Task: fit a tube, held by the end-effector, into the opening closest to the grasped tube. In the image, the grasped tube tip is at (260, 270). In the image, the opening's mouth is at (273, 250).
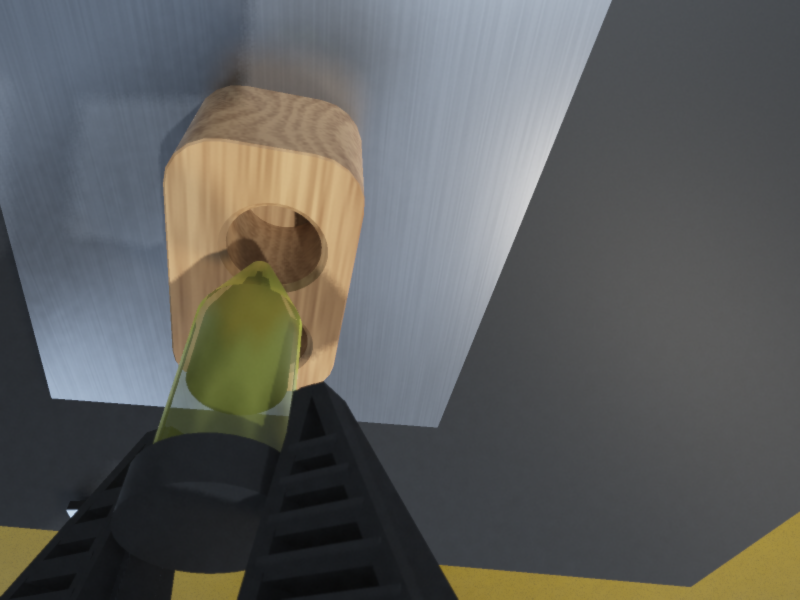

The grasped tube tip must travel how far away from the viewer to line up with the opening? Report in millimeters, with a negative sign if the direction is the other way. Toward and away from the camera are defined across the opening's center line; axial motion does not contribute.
-5.1

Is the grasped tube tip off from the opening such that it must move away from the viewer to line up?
no

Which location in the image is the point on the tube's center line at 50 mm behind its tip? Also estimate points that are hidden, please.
(223, 451)

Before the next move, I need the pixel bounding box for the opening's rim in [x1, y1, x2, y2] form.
[225, 209, 321, 288]

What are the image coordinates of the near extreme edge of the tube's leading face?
(262, 261)

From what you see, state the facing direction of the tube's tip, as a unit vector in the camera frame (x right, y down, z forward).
[-0.08, -0.63, 0.77]

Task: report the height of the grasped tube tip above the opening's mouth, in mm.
1.4 mm

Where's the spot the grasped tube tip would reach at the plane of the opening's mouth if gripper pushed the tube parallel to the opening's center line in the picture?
(261, 266)

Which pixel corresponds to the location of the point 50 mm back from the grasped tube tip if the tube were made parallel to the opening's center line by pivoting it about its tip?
(223, 451)
